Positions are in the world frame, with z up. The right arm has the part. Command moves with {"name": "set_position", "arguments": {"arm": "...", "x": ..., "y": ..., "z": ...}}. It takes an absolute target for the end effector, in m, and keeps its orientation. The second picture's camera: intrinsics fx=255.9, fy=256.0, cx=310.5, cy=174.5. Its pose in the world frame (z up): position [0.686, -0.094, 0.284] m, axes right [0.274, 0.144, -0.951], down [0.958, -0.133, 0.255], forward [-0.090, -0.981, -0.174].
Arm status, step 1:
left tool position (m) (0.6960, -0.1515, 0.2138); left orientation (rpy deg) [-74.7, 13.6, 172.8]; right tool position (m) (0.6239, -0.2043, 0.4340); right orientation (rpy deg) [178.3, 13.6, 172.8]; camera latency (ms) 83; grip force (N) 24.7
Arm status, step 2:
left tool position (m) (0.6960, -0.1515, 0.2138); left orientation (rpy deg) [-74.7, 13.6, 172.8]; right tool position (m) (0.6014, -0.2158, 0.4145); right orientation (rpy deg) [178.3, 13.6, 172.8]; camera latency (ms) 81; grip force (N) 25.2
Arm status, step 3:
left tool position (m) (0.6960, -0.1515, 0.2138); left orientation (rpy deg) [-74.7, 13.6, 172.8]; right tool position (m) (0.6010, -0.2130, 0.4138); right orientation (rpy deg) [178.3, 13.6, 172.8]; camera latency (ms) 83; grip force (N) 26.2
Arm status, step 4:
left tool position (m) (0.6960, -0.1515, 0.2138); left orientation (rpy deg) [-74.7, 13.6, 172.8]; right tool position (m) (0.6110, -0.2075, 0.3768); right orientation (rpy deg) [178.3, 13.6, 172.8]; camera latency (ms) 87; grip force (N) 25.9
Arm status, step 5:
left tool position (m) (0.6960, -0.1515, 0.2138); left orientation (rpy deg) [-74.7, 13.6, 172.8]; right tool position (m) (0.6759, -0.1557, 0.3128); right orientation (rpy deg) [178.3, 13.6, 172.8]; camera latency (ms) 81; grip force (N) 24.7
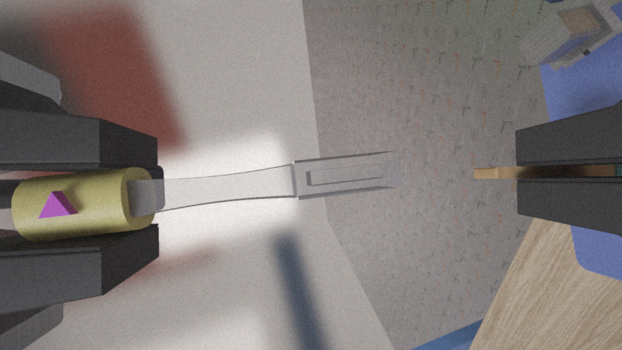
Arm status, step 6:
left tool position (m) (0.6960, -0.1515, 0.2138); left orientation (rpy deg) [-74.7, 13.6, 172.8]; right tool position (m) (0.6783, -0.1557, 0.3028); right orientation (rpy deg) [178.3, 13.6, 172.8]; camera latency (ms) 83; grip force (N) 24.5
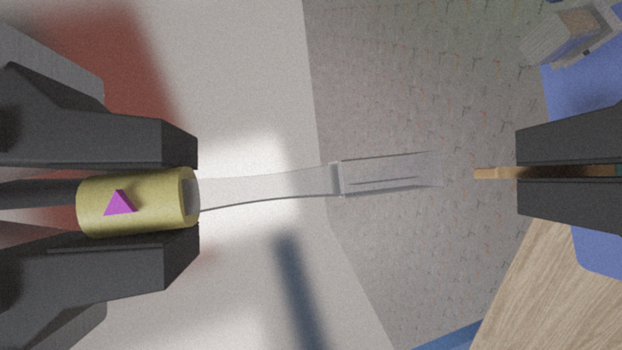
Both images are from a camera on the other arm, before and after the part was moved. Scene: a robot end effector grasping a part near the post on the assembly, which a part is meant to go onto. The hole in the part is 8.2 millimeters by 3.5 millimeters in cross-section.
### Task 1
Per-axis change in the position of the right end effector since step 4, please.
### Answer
(0.0673, 0.0518, -0.0740)
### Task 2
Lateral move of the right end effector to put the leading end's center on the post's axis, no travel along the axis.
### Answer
{"name": "set_position", "arguments": {"arm": "right", "x": 0.6797, "y": -0.1558, "z": 0.3031}}
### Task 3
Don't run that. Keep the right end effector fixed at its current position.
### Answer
{"name": "set_position", "arguments": {"arm": "right", "x": 0.6783, "y": -0.1557, "z": 0.3028}}
